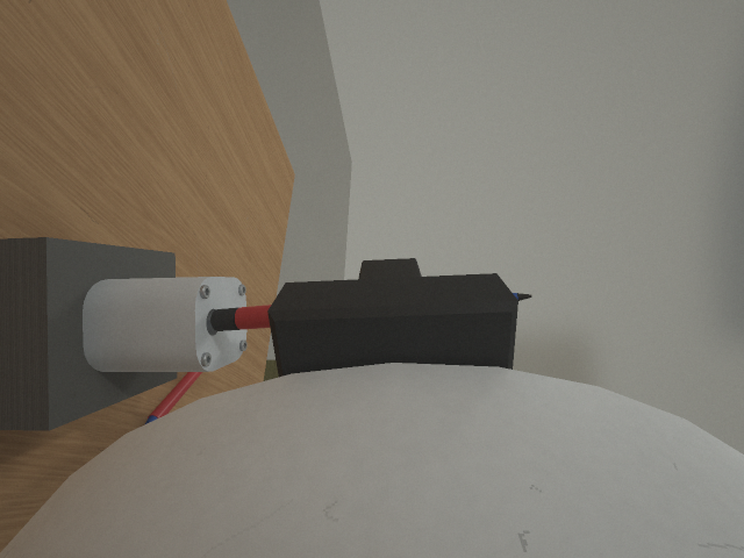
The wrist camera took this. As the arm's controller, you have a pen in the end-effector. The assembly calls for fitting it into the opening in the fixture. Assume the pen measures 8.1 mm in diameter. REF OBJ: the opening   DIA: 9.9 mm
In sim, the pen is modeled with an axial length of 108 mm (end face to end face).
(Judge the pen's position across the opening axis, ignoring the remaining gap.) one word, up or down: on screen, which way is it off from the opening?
up

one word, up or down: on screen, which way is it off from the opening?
up

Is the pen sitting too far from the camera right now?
No

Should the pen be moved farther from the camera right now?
Yes

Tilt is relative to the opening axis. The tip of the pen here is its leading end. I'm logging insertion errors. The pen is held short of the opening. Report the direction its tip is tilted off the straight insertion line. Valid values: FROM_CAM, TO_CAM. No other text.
FROM_CAM

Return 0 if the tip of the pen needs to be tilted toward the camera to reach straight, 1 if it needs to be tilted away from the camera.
0

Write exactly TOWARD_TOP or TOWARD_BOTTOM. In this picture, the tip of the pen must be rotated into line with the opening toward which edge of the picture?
TOWARD_TOP

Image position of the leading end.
(215, 320)

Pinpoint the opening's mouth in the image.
(213, 322)

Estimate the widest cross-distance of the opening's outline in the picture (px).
27 px

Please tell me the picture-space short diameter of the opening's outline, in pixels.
13 px

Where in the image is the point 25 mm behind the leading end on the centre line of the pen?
(276, 315)

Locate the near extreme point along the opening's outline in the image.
(206, 322)

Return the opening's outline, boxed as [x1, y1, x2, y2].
[206, 308, 219, 335]

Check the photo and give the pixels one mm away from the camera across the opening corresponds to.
1.4

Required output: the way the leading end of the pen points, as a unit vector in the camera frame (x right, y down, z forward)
[-0.96, 0.09, 0.27]

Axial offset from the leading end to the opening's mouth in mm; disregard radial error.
2 mm

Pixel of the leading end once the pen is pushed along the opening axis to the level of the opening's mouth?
(210, 320)
